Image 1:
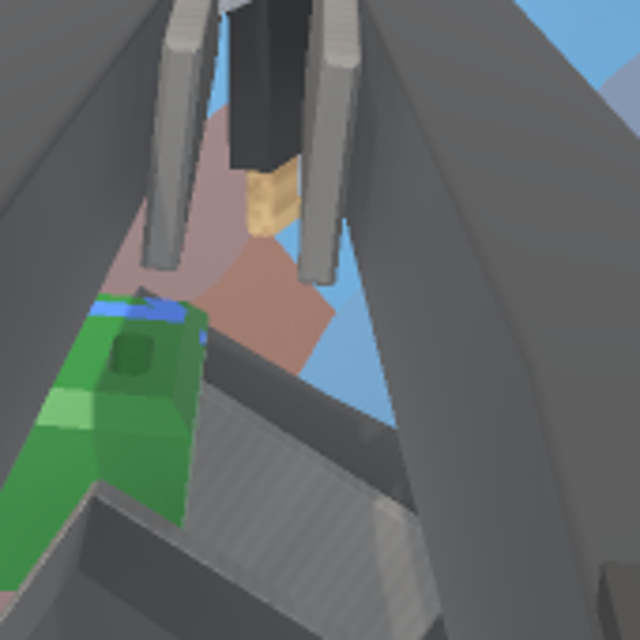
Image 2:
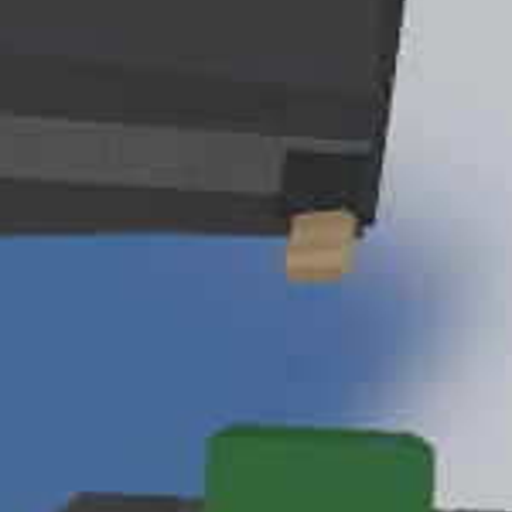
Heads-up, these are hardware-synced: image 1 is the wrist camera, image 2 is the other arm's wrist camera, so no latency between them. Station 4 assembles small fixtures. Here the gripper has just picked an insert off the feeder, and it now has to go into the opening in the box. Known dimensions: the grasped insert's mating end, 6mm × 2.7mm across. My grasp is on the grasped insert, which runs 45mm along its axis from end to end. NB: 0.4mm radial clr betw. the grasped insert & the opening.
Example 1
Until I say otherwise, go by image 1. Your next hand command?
Swing the insert's back end 7° to the right and 5° toward the viewer, pivoting on its tip. Roll it 25° anticlockwise, as seen from its back end. Move the insert 10.5 mm to the left. Then push it straight in.

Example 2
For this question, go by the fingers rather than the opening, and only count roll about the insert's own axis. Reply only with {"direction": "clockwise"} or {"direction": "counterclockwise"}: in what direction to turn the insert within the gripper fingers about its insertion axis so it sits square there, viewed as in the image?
{"direction": "counterclockwise"}

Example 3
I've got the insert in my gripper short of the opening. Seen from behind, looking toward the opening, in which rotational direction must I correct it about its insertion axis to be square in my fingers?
Counter-clockwise

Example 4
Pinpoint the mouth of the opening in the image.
(131, 353)

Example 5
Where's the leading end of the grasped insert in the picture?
(274, 223)

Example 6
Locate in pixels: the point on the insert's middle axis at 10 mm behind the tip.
(272, 103)

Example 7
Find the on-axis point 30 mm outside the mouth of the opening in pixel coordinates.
(167, 2)

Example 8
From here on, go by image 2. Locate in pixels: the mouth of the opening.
(304, 439)

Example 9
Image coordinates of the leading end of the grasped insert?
(316, 274)

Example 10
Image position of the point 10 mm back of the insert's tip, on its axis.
(330, 180)

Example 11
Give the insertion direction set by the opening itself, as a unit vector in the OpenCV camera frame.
[-0.02, 0.93, -0.37]

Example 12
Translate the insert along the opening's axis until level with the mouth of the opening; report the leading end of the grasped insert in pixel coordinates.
(308, 404)

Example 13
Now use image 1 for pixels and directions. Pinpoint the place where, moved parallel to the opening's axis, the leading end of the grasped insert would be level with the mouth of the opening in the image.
(258, 363)
